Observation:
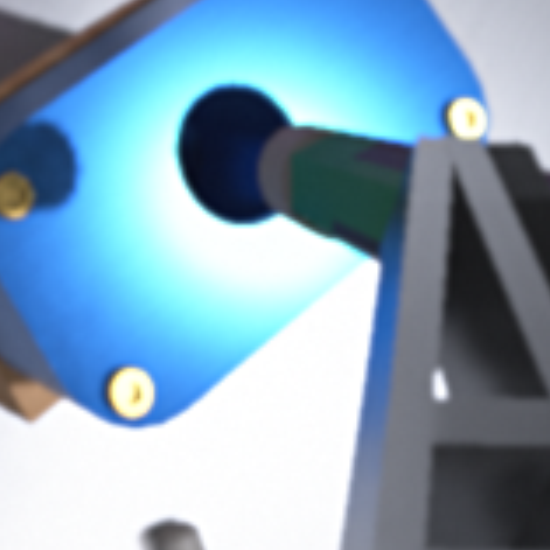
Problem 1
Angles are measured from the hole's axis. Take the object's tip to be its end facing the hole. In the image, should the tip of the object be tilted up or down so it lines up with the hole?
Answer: down
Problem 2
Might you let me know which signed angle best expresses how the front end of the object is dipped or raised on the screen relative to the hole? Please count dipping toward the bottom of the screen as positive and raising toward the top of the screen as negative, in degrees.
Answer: -5°
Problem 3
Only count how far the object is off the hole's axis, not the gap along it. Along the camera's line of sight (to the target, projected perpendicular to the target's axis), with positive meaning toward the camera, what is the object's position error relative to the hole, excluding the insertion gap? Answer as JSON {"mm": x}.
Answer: {"mm": 7.1}
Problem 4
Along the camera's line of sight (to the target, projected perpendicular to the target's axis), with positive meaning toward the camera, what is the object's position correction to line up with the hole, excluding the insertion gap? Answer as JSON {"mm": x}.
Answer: {"mm": -7.1}
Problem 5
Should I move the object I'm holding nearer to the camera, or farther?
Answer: I should move it farther.
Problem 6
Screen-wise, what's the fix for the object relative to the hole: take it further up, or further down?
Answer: Take it further up on the screen.
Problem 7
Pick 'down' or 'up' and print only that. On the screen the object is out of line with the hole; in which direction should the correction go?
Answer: up
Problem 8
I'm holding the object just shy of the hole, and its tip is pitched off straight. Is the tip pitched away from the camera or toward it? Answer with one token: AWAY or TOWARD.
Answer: AWAY
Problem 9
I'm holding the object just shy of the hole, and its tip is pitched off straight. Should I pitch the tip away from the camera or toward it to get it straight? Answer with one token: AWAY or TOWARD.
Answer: TOWARD
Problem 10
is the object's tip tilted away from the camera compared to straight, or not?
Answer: yes
